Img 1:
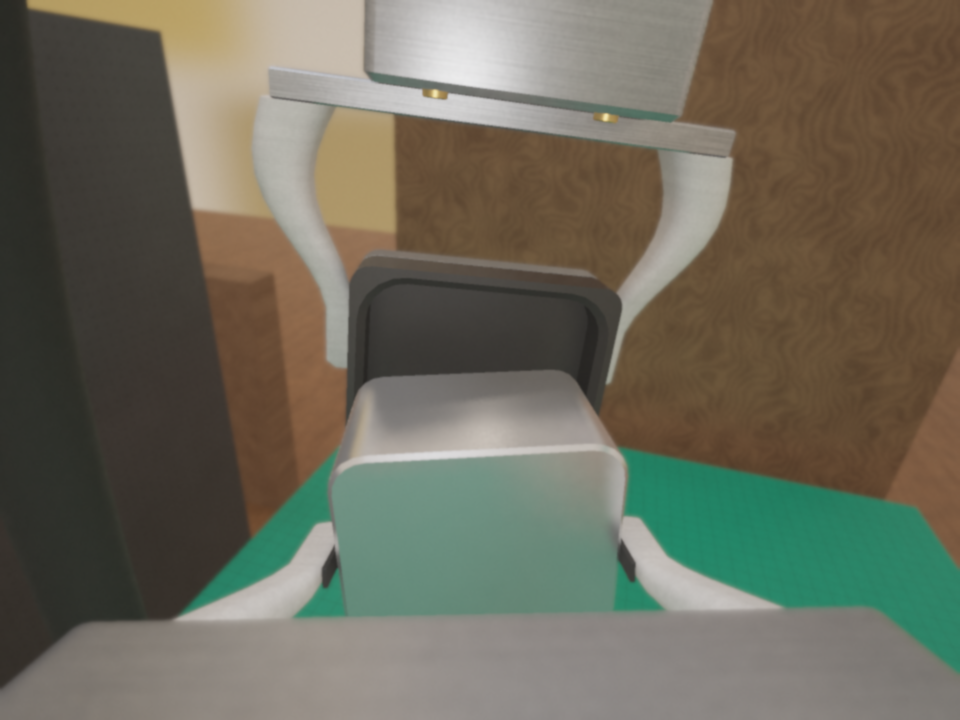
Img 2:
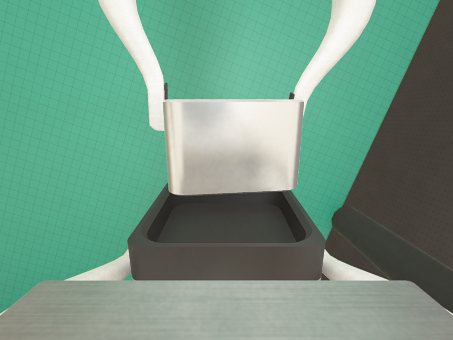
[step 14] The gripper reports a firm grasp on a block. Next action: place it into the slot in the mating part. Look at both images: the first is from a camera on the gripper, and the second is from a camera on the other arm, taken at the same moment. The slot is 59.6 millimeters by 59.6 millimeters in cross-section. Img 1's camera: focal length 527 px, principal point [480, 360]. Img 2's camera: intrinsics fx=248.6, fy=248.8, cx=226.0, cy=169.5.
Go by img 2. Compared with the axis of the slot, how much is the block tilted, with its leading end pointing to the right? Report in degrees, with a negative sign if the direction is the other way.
0
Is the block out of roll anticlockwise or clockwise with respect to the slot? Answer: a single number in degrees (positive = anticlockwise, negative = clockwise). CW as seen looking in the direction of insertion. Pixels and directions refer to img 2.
7
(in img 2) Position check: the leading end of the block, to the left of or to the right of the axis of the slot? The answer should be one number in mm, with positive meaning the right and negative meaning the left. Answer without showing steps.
0.7
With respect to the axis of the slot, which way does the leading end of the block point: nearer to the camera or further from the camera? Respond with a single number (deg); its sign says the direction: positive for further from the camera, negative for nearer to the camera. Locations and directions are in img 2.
0
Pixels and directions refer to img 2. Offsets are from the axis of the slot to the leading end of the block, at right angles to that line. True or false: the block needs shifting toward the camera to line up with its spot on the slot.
True
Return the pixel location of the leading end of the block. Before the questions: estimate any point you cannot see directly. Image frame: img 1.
[470, 469]
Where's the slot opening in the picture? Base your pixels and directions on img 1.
[476, 403]
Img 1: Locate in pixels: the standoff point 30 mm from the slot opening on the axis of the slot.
[487, 466]
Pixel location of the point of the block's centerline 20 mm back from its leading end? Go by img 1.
[476, 520]
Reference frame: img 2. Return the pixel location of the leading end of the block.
[227, 174]
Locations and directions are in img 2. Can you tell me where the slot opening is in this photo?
[226, 204]
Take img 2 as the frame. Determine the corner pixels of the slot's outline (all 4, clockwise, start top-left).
[174, 182], [278, 182], [314, 239], [138, 239]
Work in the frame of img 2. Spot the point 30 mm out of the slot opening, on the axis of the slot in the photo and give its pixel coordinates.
[226, 138]
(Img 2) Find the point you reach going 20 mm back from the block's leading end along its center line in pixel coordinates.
[228, 134]
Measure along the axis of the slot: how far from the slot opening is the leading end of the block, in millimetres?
9.7 mm
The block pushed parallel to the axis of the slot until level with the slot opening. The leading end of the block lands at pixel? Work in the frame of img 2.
[227, 192]
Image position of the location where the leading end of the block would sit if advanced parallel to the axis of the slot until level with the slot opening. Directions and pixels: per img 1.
[468, 449]
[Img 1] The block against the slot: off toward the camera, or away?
away
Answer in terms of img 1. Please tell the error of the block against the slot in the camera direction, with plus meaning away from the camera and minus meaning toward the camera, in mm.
+13.5 mm
